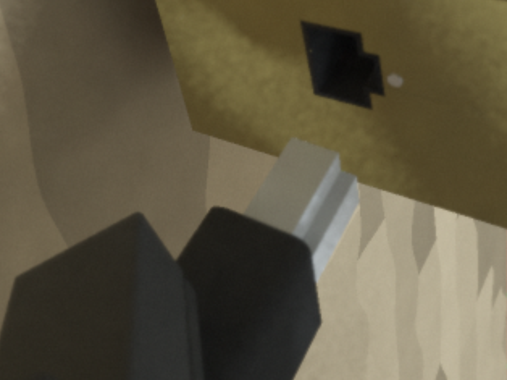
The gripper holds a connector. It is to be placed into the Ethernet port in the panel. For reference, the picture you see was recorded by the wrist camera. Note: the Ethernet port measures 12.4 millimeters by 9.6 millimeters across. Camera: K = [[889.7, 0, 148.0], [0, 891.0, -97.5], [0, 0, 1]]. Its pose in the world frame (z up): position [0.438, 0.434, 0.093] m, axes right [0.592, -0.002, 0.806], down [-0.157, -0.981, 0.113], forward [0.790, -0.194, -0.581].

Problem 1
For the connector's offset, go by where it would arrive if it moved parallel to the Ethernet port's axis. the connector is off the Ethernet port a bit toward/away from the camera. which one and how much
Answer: away, 3.8 mm
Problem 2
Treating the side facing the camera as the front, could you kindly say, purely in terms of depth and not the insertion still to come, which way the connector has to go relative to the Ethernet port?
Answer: Toward the front
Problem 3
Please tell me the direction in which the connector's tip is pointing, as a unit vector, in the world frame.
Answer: [0.92, 0.38, 0.00]
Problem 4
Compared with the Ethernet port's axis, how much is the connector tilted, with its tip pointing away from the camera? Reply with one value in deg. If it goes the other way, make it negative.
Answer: 0
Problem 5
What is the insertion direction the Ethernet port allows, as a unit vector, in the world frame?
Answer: [0.92, 0.38, 0.00]
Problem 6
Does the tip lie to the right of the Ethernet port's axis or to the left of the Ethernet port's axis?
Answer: right
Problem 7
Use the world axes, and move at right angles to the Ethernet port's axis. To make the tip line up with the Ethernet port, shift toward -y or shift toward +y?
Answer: +y
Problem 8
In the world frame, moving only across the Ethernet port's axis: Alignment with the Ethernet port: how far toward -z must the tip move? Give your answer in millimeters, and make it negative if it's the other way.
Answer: 3.1
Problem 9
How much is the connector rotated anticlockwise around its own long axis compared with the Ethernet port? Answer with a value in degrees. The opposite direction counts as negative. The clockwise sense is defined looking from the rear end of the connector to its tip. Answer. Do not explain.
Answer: -3
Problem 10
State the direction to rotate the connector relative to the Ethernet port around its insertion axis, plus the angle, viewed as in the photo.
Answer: counterclockwise, 3°
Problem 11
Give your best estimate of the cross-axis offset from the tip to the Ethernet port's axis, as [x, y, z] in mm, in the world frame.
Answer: [-2.3, 5.5, -3.1]
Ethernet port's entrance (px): (336, 65)
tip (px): (319, 174)
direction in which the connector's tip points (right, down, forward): [0.55, -0.52, 0.65]
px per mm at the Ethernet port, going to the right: 7.3
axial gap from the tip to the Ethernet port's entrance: 14.4 mm
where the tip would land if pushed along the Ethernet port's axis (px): (361, 101)
